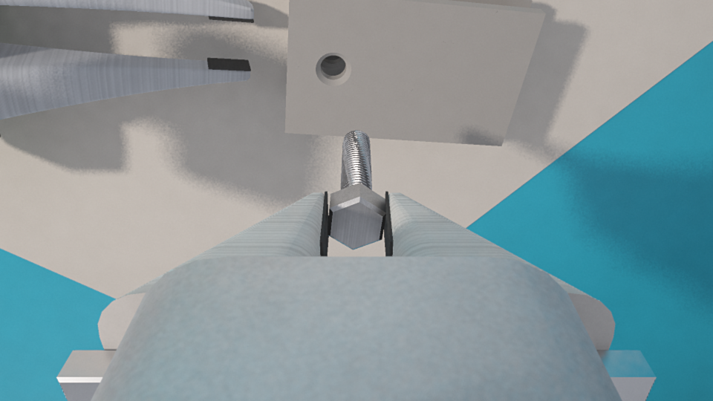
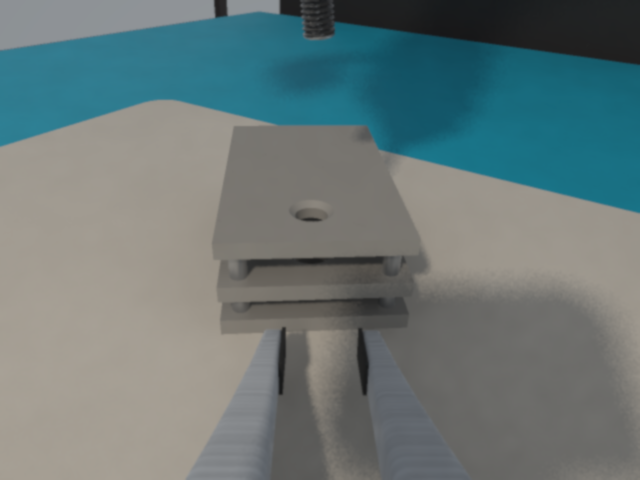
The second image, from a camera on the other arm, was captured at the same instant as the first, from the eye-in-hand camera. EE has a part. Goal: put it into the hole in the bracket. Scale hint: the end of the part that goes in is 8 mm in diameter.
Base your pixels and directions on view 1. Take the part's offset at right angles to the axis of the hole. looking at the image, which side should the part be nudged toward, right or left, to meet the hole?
left
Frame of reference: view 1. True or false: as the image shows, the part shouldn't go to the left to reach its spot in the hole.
False
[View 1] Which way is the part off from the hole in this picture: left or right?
right
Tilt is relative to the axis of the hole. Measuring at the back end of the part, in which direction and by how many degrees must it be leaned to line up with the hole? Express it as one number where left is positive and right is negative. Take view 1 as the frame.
-3°
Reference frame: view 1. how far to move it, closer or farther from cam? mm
closer, 2.4 mm
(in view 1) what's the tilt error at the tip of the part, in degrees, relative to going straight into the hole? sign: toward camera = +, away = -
-7°
